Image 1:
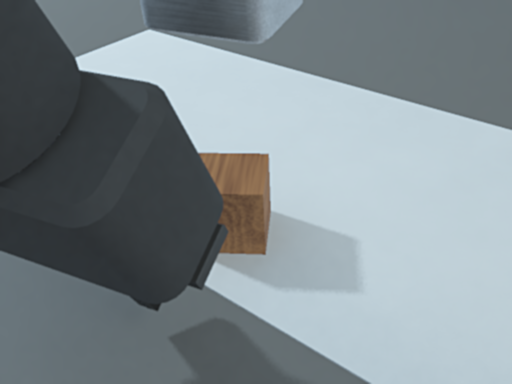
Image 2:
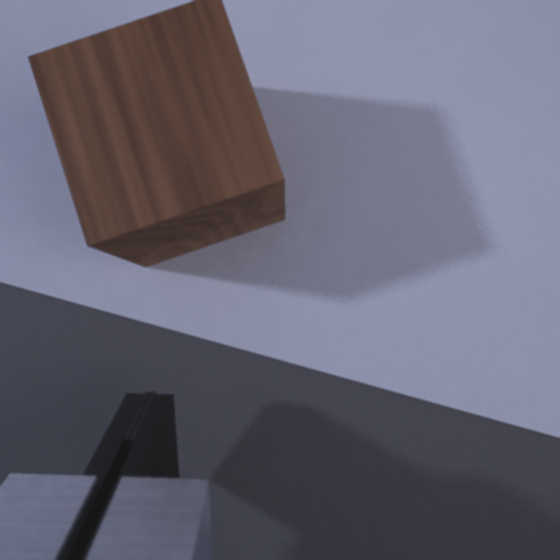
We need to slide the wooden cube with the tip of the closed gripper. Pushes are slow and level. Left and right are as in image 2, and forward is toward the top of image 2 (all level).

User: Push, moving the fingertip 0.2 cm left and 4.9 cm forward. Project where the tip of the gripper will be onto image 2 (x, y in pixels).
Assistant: (151, 211)

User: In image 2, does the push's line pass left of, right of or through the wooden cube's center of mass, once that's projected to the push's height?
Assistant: Left of it

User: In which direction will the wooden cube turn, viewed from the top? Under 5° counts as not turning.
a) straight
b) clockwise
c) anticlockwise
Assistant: b
